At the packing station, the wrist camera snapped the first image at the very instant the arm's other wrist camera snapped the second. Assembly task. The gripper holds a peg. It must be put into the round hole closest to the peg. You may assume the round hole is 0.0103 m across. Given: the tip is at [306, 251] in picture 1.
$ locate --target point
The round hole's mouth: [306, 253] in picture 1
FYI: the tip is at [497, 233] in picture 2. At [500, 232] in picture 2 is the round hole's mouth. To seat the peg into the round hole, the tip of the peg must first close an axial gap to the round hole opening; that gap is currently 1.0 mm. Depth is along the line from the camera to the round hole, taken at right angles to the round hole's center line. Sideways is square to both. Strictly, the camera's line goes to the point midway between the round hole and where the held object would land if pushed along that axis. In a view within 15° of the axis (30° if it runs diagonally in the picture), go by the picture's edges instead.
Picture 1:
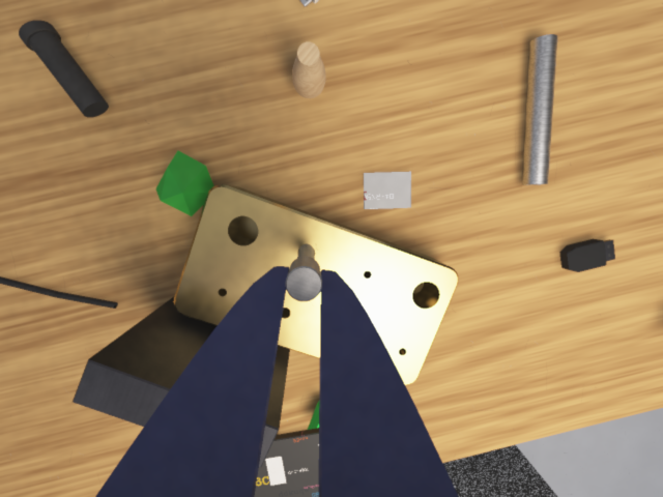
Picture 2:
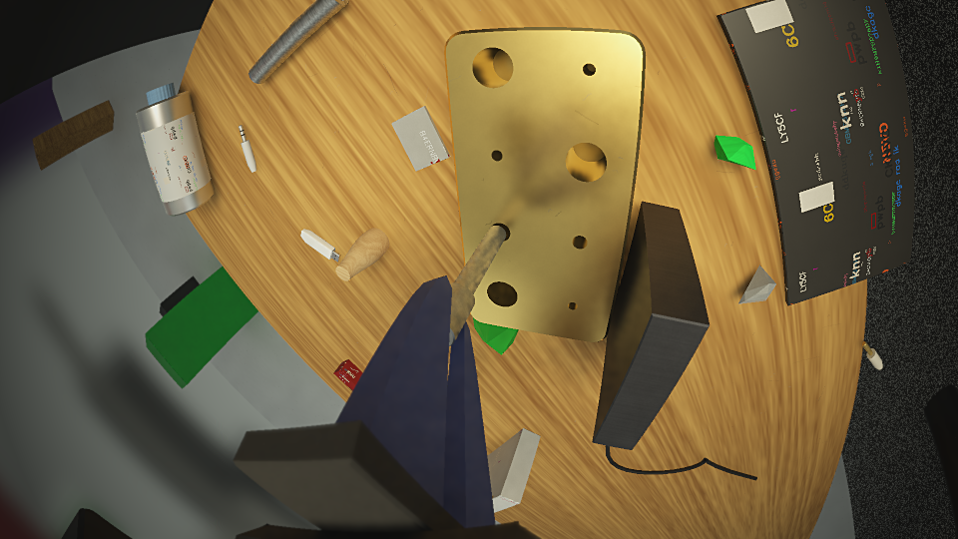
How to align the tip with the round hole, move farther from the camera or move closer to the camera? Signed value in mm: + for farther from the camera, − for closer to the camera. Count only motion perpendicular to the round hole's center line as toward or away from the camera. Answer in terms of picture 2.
-0.9
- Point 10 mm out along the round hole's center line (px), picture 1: [306, 256]
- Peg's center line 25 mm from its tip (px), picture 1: [305, 259]
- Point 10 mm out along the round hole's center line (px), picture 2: [494, 242]
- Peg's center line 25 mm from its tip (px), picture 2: [480, 261]
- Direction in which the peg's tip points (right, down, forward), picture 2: [0.33, -0.56, 0.76]
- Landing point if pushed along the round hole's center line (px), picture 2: [497, 232]
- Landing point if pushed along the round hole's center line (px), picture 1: [306, 251]
